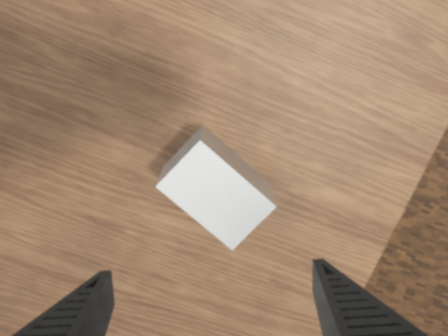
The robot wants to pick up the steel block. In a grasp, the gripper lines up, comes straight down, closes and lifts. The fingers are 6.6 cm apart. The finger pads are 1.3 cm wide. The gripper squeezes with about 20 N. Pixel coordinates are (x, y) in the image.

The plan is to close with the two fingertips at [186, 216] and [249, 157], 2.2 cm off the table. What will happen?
It's held firmly, and lifts cleanly.
